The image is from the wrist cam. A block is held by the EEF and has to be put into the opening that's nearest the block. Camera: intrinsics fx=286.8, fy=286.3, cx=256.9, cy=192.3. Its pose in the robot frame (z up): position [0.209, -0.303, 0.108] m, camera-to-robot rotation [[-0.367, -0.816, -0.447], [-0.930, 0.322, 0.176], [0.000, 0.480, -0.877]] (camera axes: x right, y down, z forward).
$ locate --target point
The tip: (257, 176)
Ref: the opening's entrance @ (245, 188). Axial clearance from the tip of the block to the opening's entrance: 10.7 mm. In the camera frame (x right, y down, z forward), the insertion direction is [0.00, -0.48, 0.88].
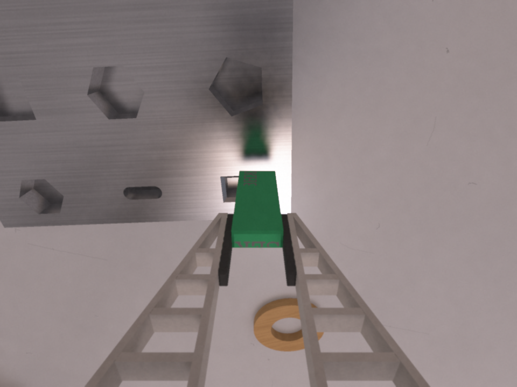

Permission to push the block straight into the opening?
No. Turn the block 3° counterclockwise, as seen from its rear end. Move the block 5.3 mm left and 12.1 mm away from the camera. Then guide it straight in.
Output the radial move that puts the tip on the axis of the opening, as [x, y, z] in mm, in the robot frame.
[-8.9, 9.8, 0.0]
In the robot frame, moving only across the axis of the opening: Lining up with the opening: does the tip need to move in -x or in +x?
-x
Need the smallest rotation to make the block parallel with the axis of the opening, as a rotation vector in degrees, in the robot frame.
[0, 0, 0]
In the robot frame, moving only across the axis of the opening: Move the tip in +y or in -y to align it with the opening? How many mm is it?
9.8 mm +y
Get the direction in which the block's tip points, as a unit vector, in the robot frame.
[0.00, 0.00, -1.00]
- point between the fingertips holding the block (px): (257, 219)
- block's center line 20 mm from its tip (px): (257, 198)
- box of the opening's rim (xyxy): [224, 178, 266, 199]
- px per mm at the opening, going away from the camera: 1.8
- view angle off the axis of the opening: 28°
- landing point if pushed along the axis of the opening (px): (257, 167)
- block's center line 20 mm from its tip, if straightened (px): (257, 198)
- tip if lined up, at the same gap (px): (244, 199)
